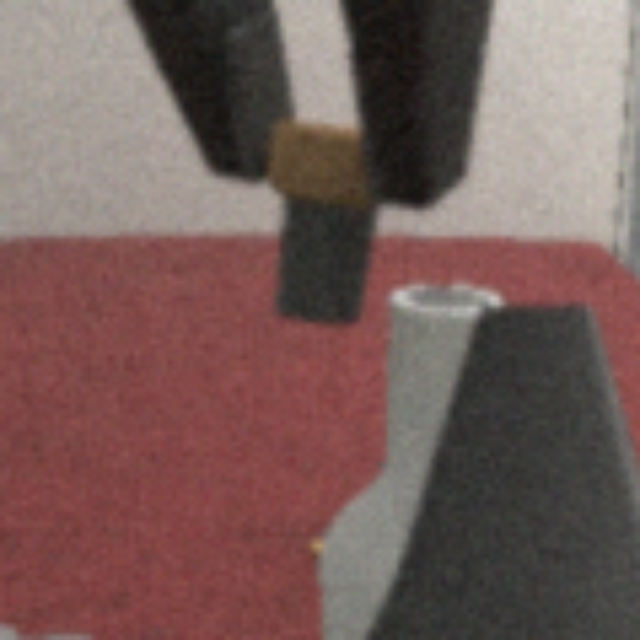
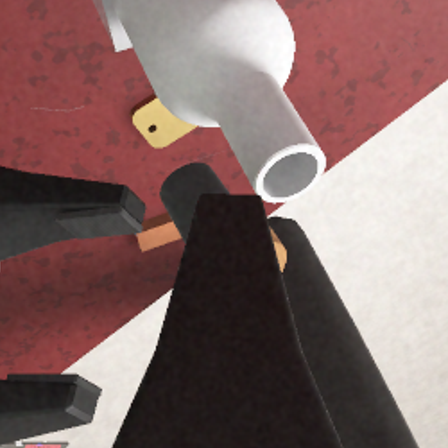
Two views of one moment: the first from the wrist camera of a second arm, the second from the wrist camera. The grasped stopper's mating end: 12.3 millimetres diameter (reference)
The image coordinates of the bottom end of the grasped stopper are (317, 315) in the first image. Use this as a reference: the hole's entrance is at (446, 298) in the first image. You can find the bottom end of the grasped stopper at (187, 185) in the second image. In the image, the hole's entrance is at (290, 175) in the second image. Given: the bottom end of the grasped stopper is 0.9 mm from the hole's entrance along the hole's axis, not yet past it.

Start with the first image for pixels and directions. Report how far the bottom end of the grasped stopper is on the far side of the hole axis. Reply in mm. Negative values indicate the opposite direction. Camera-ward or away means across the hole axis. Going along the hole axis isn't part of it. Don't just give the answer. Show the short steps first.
The first image: tip at (317, 315), hole at (446, 298)
The second image: tip at (187, 185), hole at (290, 175)
Let g be the gap along the axis, d the offset away from the first image's camera, and s the offset to the right in the first image
s ≈ -17.5 mm
In the first image it looks -2.8 mm out along the axis: 0.97 g + 0.23 d + 0.01 s = -2.8
In the second image it looks -18.0 mm across the axis (right is positive): 0.99 d + 0.15 s = -18.0
Solving: g = 1.0 mm, d = -15.5 mm
Answer: -15.5
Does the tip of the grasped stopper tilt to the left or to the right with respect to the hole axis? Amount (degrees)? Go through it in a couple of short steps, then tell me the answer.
Tip at (317, 315)
20 mm back along its center line: (337, 164)
If it were straight, that would be at (320, 164)
The difference has a component of 16.4 px to the right
At about 7.84 px/mm, that's 16.4 / 7.84 = 2.1 mm
Its rear end leans asin(2.1 / 20) = 6° that way, so its tip points to the left
Answer: left, 6 degrees
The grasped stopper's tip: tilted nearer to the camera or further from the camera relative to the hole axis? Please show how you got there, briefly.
If it were straight, the grasped stopper would be seen about 76° from end-on
It's seen about 80° from end-on
Its rear end leans 80 - 76 = 4° further from the camera, so its tip points nearer to the camera
Answer: nearer
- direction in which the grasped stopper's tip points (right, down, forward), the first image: [-0.16, 0.93, 0.33]
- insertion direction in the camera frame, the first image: [-0.06, 0.91, 0.41]
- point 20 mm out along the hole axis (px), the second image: (331, 245)
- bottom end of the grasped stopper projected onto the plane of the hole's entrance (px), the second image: (185, 182)
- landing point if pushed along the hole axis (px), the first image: (317, 322)
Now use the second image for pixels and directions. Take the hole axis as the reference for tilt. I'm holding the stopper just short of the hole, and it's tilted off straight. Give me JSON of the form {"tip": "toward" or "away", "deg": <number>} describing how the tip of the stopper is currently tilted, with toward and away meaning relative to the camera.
{"tip": "toward", "deg": 5}
